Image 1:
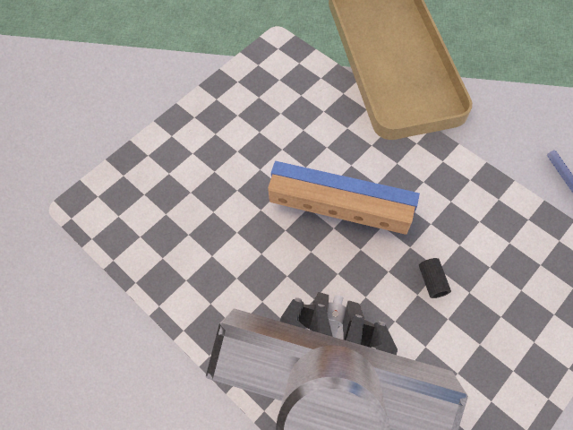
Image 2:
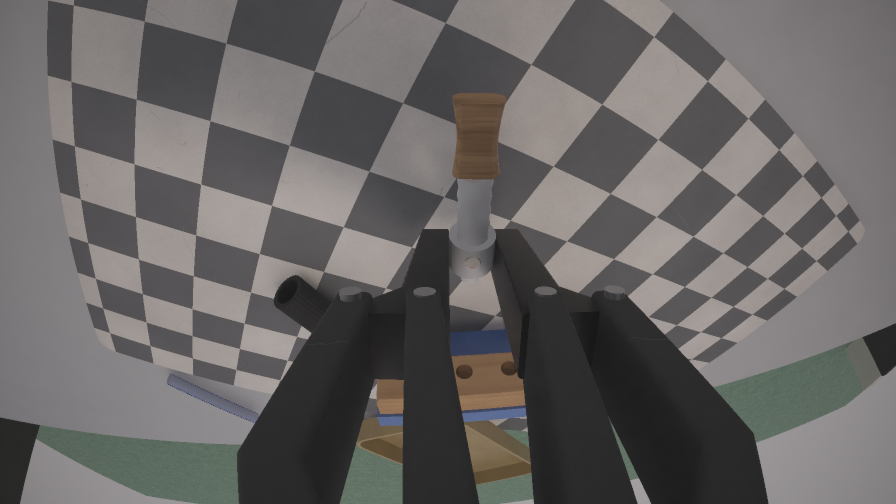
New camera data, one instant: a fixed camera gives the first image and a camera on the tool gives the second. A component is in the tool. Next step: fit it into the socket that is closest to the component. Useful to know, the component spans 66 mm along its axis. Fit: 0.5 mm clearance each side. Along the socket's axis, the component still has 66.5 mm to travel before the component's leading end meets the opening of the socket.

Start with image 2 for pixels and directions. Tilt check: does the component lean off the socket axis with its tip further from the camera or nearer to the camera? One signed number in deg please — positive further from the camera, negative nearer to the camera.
0

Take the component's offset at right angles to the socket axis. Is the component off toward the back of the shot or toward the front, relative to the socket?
Toward the back

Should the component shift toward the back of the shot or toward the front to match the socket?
Toward the front
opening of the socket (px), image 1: (358, 218)
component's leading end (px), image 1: (338, 296)
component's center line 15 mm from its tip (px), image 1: (334, 315)
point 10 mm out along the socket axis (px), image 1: (355, 229)
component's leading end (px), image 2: (470, 276)
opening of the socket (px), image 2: (464, 371)
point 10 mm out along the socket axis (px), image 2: (464, 361)
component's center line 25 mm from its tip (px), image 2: (473, 223)
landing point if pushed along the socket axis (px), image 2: (464, 368)
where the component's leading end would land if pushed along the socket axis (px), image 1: (357, 219)

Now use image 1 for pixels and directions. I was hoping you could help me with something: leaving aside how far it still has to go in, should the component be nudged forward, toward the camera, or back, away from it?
forward
